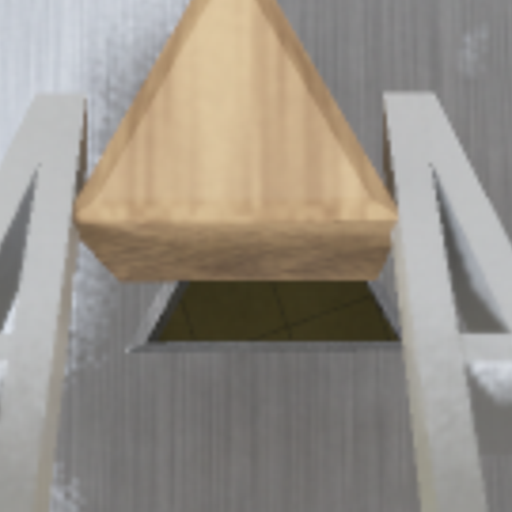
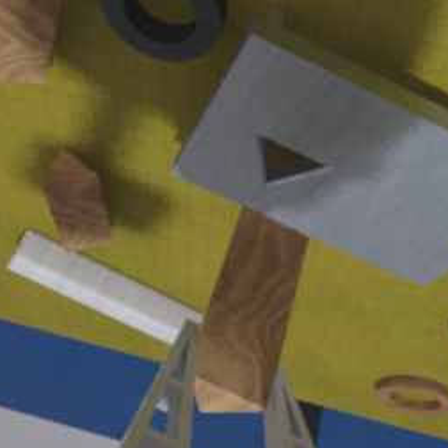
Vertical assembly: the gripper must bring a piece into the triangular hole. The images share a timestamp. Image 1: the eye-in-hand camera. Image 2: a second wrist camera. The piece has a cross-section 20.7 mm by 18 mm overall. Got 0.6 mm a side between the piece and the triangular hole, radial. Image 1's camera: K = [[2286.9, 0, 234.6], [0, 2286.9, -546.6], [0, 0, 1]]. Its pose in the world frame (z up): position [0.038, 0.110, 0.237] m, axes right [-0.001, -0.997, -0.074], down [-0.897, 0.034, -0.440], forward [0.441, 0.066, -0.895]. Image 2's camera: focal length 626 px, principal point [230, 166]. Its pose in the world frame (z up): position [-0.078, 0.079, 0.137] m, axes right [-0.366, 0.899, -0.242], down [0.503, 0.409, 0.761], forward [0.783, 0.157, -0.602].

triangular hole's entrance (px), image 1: [271, 262]
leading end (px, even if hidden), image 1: [247, 204]
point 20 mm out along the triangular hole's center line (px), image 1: [257, 232]
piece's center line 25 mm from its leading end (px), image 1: [241, 168]
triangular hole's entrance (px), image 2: [283, 164]
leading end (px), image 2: [268, 228]
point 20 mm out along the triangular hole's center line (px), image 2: [270, 218]
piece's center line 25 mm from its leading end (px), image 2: [245, 304]
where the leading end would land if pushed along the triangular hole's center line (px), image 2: [283, 168]
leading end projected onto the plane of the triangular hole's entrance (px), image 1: [264, 240]

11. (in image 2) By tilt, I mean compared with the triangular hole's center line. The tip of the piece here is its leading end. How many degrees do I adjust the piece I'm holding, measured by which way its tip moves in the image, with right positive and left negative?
-2°

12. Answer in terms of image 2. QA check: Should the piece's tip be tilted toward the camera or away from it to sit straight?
The tip should be tilted 3° toward the camera.

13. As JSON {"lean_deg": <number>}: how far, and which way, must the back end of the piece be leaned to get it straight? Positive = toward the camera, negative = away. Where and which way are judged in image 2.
{"lean_deg": -3}

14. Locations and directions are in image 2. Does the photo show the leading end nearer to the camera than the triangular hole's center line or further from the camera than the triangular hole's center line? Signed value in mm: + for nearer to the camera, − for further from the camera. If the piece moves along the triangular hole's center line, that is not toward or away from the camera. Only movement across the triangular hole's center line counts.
-2.0

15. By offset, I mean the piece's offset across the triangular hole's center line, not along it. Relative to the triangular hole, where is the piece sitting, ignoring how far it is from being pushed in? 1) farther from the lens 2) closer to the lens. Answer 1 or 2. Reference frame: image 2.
1
